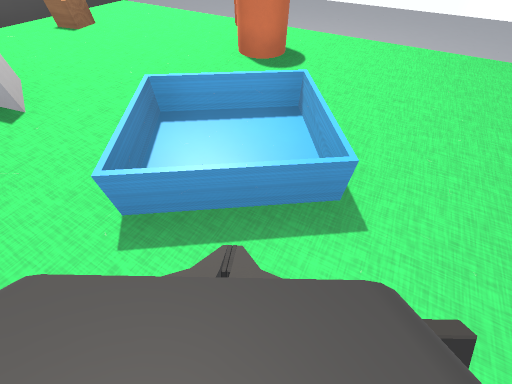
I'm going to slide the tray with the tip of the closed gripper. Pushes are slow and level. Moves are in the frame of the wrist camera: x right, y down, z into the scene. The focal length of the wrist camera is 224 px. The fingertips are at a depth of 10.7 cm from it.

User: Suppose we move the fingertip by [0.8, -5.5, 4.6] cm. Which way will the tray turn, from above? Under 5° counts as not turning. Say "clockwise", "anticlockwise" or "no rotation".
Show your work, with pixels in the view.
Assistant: The push goes from [232, 257] to [251, 157].
In the view, it goes mostly up.
The center of mass is at [231, 136]. Projected to the push's height, it's at [230, 127].
The push's line passes right of the center of mass.
Pushing up, right of the center of mass, turns it counterclockwise.
Answer: anticlockwise
